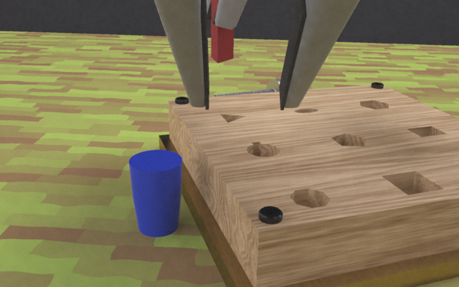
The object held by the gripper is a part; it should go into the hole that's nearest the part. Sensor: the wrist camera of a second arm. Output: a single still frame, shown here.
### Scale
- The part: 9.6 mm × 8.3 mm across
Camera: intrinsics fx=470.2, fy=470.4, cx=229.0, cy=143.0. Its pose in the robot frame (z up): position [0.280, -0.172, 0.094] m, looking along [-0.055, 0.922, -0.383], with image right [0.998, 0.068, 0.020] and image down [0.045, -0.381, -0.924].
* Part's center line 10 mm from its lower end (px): [220, 35]
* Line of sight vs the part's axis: 74°
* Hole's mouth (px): [231, 117]
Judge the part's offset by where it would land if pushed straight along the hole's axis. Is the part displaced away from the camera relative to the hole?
No
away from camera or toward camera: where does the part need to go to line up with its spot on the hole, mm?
away from camera, 2.0 mm
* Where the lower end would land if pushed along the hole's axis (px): [219, 118]
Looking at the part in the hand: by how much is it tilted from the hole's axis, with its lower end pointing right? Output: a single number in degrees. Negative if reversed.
0
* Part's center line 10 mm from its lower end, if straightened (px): [221, 35]
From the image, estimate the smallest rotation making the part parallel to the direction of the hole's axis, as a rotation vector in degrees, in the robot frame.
[-4, 0, 0]
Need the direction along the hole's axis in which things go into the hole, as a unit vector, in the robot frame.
[0.00, 0.00, -1.00]
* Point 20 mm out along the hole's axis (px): [232, 72]
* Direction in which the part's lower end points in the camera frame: [-0.01, 0.90, 0.44]
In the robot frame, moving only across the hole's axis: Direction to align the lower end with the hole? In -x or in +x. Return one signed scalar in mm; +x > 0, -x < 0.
4.7
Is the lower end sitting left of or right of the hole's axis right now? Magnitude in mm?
Left, 4.9 mm
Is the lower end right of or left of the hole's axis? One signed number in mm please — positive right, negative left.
-4.9
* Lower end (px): [220, 59]
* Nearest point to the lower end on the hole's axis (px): [232, 58]
